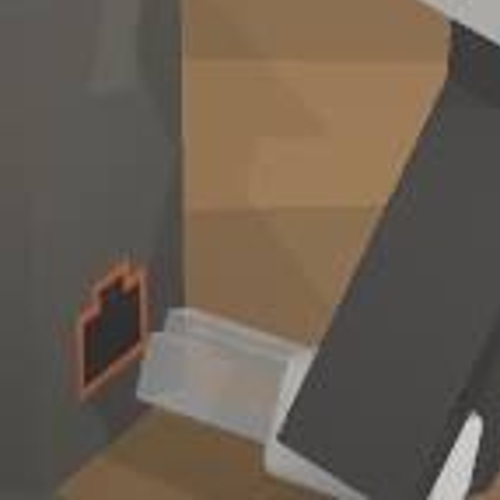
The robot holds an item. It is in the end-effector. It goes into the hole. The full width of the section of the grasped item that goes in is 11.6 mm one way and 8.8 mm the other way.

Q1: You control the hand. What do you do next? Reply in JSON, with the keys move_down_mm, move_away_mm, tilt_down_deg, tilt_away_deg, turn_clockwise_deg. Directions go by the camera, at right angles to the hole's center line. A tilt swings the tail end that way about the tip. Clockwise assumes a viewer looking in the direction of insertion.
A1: {"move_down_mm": -1.4, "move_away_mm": 1.3, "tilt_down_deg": -4, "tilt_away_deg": -2, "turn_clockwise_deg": -20}
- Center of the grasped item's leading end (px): (165, 361)
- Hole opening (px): (112, 333)
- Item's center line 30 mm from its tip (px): (437, 455)
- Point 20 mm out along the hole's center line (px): (288, 378)
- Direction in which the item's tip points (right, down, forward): [-0.82, -0.19, 0.54]
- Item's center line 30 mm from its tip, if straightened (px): (438, 431)
